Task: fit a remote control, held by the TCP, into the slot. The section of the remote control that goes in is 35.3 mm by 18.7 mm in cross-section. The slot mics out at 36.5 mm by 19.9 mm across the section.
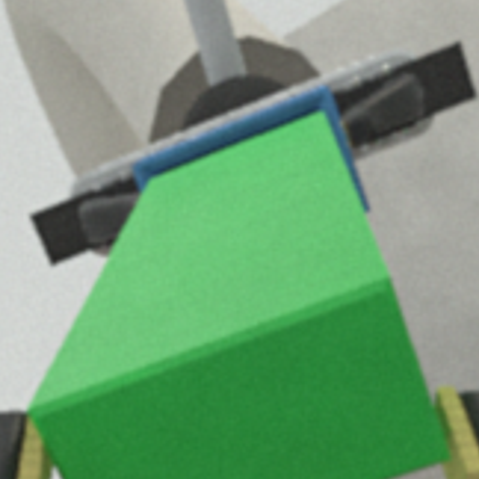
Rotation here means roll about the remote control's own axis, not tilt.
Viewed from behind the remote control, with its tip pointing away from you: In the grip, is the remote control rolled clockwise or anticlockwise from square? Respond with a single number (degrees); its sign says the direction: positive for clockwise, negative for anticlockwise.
-19.6
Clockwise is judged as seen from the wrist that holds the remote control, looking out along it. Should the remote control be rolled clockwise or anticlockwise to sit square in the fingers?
Clockwise
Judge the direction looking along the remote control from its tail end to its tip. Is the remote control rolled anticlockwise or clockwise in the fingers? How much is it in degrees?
19.6 deg anticlockwise
